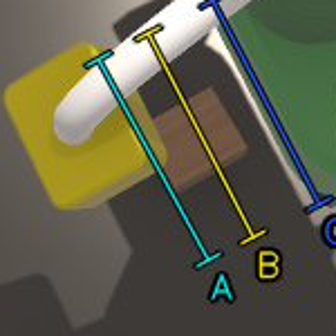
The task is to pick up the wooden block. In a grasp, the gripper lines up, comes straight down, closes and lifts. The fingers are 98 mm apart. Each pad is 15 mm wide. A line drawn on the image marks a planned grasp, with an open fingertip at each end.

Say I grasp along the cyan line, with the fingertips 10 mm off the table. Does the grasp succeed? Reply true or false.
true
